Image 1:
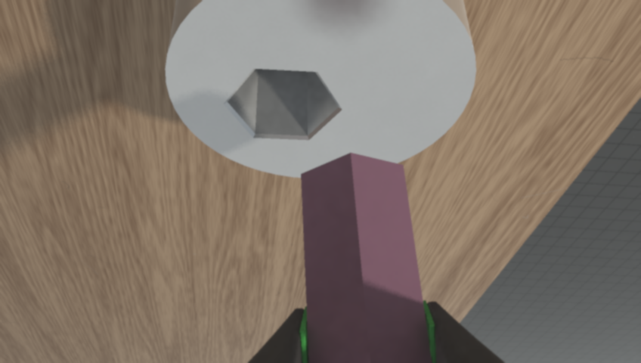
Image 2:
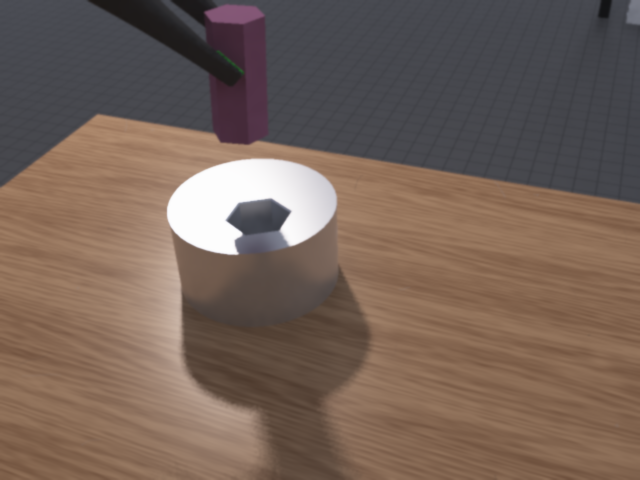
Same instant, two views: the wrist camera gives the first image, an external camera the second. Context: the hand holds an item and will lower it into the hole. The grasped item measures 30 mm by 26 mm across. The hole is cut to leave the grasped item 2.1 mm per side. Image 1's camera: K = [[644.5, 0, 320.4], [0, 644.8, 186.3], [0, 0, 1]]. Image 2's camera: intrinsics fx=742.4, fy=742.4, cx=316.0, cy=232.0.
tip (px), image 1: [353, 185]
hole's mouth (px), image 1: [283, 106]
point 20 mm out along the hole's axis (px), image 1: [282, 158]
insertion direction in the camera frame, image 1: [-0.02, -0.83, 0.56]
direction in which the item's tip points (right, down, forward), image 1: [-0.05, -0.85, 0.53]
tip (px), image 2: [240, 132]
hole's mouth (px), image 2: [258, 215]
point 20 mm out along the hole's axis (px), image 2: [255, 184]
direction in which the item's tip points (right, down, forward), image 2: [-0.01, 0.82, 0.57]
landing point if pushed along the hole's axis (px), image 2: [247, 193]
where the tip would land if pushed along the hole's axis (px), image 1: [347, 77]
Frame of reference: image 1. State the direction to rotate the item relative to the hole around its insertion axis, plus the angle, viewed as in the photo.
counterclockwise, 20°
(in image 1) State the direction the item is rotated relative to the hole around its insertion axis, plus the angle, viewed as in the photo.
clockwise, 20°
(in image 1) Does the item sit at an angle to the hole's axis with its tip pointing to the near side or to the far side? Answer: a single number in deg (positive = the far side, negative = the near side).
-2
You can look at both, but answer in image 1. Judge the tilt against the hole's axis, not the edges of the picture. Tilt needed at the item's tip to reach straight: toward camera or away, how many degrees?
Away, 2°
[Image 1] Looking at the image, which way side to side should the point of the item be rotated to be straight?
Right
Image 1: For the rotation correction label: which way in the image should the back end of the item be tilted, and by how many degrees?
Left, 2°
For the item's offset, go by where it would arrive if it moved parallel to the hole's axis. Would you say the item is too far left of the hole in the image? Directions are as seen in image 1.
No
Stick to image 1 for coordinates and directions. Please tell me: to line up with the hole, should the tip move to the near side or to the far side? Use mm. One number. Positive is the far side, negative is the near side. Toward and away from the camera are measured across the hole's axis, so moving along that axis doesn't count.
13
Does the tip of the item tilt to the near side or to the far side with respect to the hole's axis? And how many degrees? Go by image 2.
1 degree to the near side
